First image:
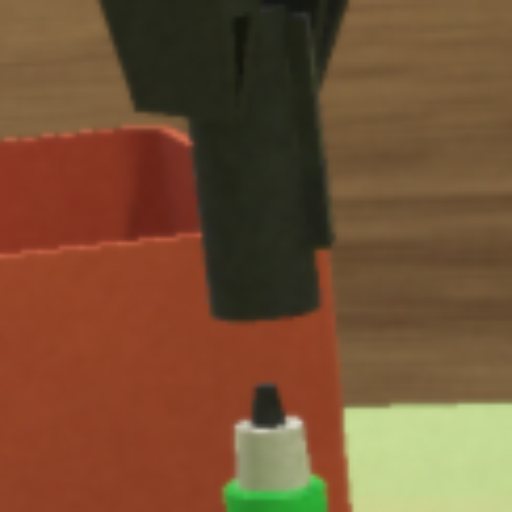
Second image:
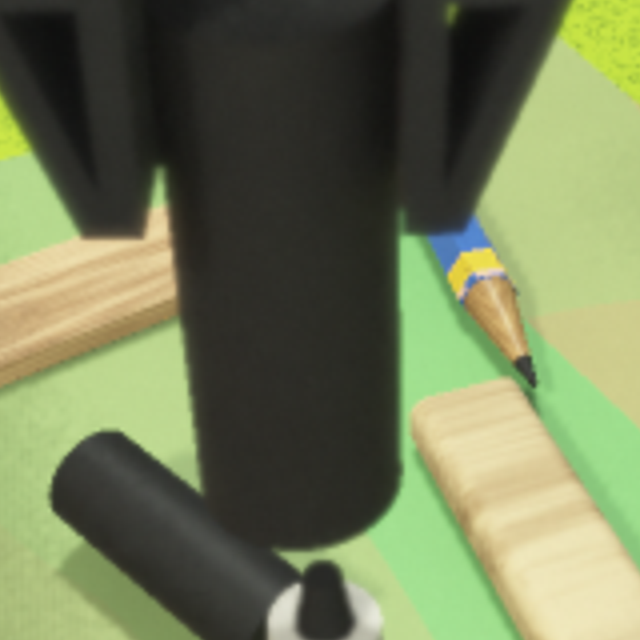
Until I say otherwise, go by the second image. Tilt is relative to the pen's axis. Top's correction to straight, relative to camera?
2° away from the camera.
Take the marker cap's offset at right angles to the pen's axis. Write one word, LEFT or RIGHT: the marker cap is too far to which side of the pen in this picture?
LEFT
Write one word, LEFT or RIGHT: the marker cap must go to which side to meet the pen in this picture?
RIGHT
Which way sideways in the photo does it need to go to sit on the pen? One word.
right
